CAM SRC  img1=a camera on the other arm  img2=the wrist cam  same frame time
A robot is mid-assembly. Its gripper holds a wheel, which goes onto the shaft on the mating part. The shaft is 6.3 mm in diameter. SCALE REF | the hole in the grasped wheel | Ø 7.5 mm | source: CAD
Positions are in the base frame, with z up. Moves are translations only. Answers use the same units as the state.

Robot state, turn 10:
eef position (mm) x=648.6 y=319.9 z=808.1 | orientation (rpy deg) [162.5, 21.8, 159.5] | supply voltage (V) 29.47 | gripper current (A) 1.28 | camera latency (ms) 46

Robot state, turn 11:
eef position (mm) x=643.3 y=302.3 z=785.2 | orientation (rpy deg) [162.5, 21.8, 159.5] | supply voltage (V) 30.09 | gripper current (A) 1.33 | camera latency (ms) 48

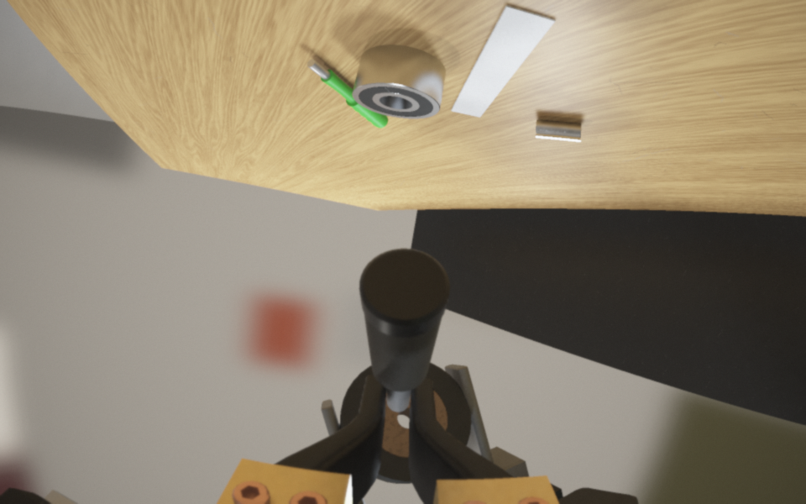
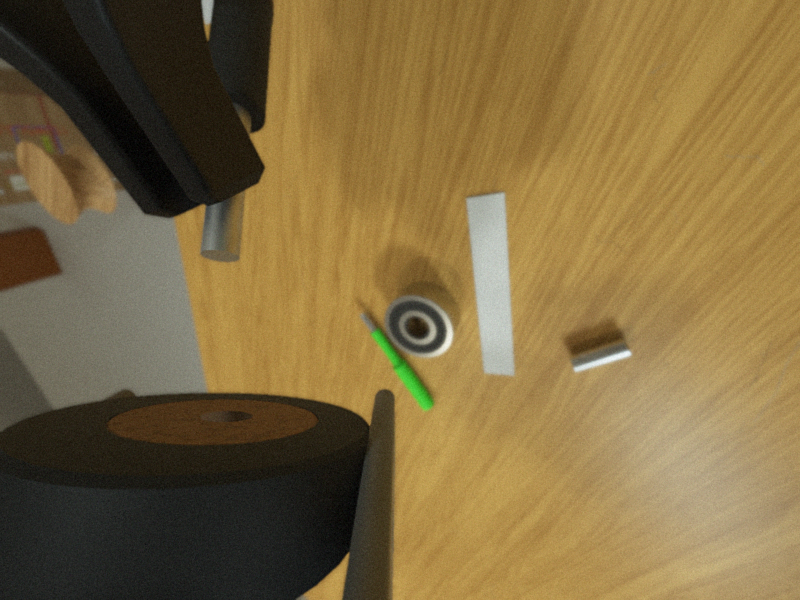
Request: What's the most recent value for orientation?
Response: [162.5, 21.8, 159.5]

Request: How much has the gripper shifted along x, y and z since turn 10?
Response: x=-5.3 y=-17.6 z=-22.9
